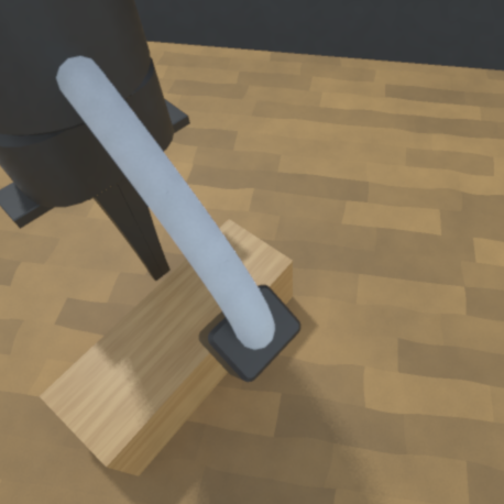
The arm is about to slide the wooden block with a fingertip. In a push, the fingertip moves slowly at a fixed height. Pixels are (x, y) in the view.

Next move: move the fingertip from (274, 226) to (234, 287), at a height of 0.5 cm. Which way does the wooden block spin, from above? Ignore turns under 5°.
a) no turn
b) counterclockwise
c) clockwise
a
